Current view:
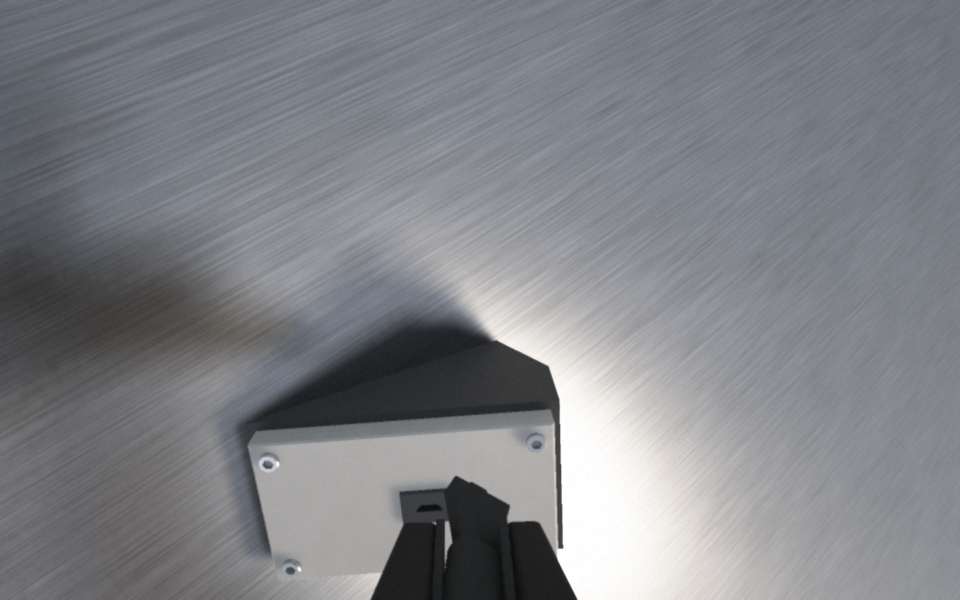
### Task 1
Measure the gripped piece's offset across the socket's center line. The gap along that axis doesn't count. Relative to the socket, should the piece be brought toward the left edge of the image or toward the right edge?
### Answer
It should be brought toward the left edge.

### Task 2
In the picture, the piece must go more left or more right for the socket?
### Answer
More left

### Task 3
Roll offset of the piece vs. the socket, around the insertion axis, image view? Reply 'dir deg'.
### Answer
cw 35.3

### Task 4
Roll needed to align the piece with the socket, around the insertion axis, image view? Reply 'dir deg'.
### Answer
ccw 35.3

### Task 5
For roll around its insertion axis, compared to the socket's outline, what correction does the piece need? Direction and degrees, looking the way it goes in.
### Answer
Counterclockwise 35.3°

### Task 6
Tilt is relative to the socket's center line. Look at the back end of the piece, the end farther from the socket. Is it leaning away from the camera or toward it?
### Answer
Toward it

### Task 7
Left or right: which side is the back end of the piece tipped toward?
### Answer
Left

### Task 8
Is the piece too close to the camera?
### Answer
Yes.
